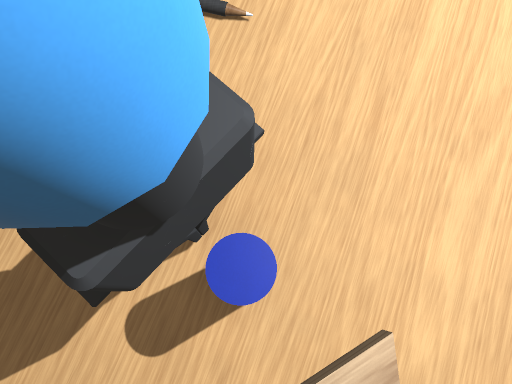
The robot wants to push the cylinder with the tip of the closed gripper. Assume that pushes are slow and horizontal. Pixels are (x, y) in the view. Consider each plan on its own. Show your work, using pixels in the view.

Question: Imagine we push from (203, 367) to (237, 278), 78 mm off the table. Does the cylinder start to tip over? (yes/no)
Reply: Center of mass: (243, 272)
The push is 78 mm up, and the edge of the base is 17 mm past the center of mass.
Tipping takes table friction over about 0.2, and most tables have more.
Answer: yes

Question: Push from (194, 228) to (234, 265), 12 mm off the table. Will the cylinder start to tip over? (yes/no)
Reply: Center of mass: (243, 272)
The push is 12 mm up, and the edge of the base is 17 mm past the center of mass.
Tipping takes table friction over about 1.4, and most tables have less.
Answer: no
